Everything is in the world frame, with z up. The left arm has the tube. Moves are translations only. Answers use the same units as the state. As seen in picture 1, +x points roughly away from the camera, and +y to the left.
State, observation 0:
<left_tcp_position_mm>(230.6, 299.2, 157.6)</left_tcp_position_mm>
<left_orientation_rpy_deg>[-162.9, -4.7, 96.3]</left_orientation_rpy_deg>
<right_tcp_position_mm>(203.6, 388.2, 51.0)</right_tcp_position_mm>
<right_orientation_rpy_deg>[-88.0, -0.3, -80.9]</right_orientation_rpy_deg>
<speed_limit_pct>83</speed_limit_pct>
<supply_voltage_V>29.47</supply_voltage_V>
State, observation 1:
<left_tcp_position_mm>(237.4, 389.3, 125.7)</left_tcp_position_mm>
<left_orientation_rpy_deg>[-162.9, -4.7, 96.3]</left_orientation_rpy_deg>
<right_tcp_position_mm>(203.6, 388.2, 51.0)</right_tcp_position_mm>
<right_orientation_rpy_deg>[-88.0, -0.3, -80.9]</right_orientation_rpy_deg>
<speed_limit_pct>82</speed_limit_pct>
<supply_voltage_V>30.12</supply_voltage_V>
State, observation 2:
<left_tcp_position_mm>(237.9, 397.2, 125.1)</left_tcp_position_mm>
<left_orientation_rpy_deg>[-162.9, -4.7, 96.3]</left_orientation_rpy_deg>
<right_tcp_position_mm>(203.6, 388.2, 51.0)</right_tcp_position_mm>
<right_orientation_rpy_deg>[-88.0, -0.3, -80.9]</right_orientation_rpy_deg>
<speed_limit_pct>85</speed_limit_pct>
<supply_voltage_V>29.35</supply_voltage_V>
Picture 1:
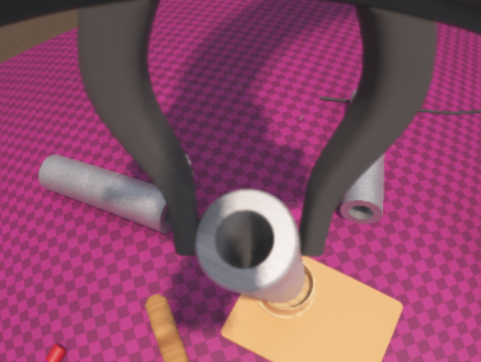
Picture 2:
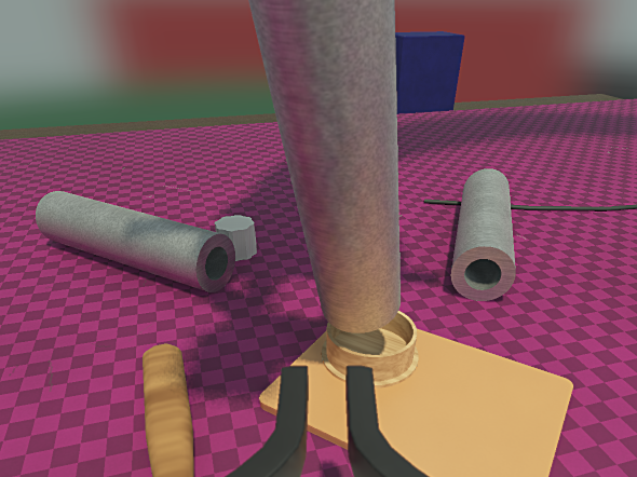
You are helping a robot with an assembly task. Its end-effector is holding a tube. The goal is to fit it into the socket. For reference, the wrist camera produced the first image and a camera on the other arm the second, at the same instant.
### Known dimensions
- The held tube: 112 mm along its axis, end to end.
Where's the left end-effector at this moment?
(237.9, 397.2, 125.1)
